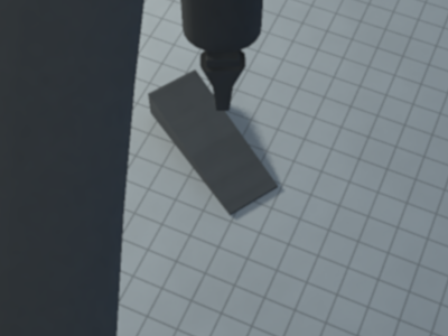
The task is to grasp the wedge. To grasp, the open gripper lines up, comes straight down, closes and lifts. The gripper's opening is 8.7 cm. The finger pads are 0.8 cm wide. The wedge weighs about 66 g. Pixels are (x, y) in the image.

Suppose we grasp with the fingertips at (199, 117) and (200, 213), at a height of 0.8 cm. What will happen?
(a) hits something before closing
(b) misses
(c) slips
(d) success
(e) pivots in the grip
a
